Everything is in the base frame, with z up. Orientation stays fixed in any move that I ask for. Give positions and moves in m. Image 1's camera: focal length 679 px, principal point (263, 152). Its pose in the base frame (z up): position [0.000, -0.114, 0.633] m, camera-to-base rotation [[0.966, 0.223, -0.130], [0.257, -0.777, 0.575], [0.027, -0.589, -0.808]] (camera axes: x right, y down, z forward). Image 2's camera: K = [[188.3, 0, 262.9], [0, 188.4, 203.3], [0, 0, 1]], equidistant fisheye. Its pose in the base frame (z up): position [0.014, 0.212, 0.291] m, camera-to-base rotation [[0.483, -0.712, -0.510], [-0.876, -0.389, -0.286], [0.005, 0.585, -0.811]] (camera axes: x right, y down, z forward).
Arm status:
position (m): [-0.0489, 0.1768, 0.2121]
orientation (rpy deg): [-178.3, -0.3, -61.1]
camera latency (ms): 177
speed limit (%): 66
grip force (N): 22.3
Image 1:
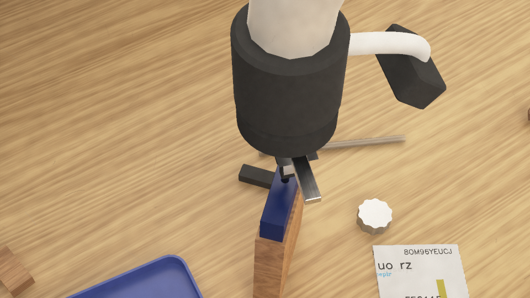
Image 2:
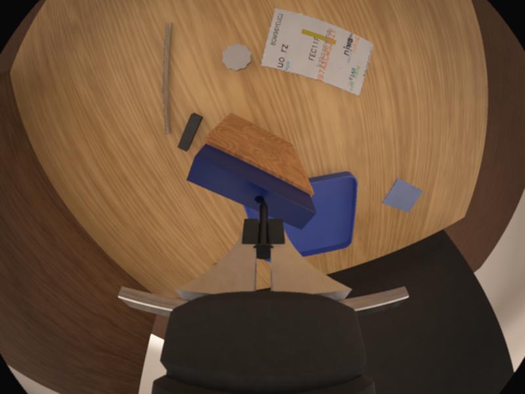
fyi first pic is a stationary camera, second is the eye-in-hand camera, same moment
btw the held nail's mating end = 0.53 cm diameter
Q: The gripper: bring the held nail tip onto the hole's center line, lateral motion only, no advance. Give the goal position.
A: [-0.0505, 0.1790, 0.2121]

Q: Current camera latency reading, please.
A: 177 ms
